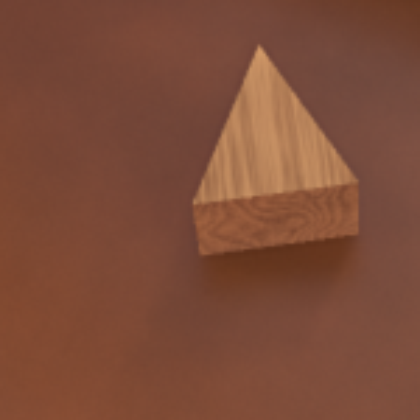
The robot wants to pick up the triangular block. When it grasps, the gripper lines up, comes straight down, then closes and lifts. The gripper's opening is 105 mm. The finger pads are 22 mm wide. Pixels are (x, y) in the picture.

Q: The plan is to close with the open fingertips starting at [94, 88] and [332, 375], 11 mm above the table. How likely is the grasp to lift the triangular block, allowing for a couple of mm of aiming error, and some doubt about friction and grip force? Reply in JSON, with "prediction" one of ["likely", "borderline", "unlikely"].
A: {"prediction": "borderline"}
